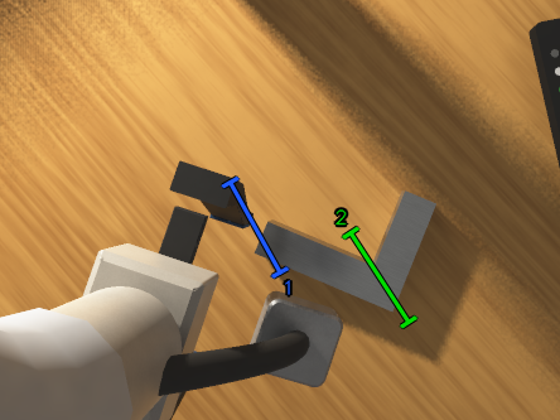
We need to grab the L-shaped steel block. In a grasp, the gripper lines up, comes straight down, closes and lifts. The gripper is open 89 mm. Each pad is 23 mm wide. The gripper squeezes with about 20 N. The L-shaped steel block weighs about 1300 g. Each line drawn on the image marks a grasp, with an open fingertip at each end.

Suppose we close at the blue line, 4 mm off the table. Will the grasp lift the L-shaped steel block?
No
